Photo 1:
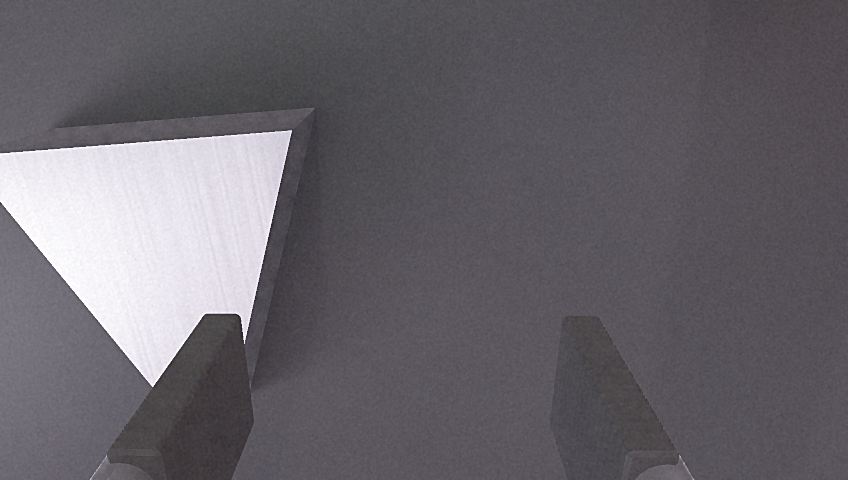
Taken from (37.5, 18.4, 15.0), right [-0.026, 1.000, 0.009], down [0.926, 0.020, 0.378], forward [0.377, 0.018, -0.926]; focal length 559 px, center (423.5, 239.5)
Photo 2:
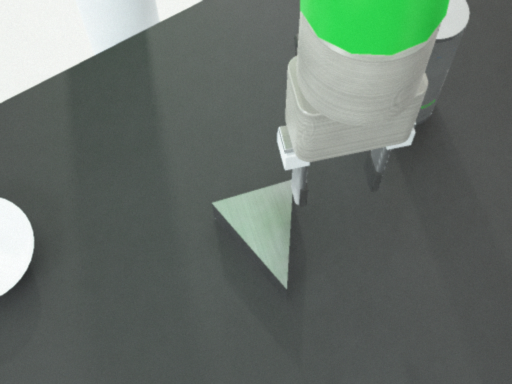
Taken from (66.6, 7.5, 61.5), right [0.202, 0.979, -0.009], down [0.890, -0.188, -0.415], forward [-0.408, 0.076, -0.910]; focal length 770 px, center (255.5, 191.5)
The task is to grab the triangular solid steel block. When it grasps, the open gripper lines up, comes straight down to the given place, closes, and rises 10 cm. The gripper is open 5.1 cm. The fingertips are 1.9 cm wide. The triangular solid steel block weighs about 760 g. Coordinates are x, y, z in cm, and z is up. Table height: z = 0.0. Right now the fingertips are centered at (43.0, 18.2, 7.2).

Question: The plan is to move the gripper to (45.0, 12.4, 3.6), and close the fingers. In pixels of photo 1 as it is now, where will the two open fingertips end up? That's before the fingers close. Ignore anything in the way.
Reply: (52, 348) and (268, 349)

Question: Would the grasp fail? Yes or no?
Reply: Yes

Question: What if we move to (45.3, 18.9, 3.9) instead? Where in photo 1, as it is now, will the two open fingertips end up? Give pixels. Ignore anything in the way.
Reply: (327, 368) and (543, 369)
